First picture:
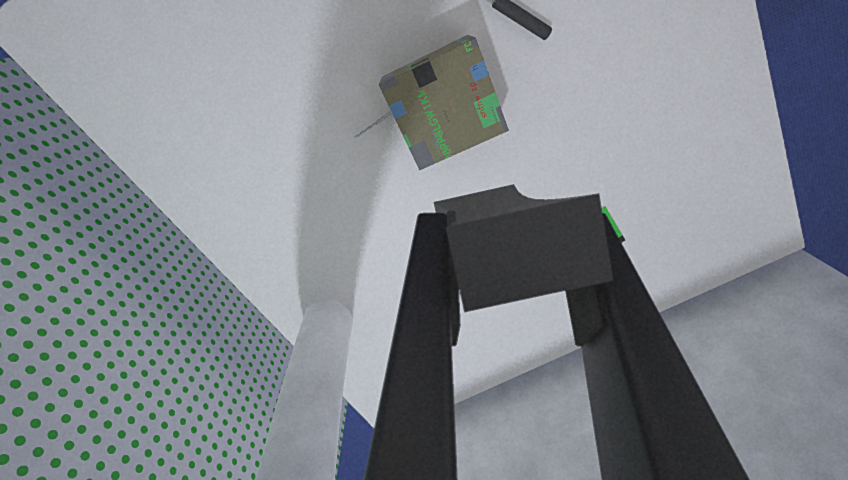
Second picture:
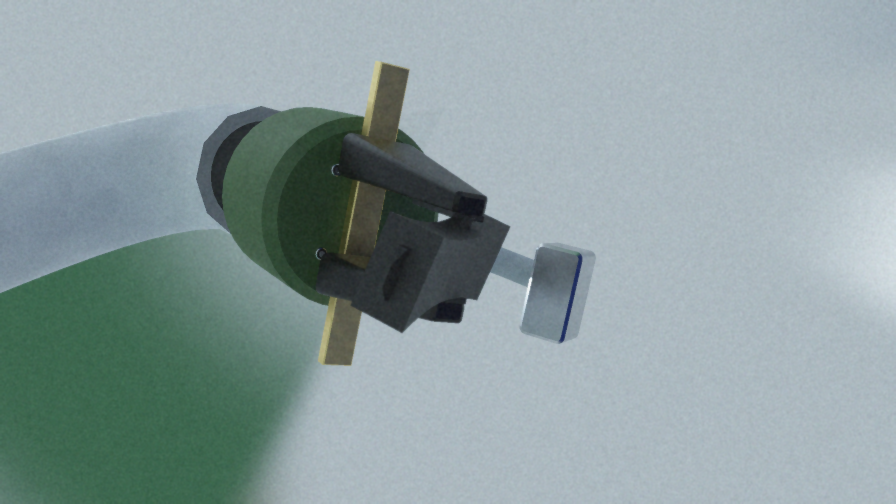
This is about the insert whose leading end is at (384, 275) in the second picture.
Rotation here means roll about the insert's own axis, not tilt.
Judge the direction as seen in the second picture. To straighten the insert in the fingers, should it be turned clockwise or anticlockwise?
anticlockwise
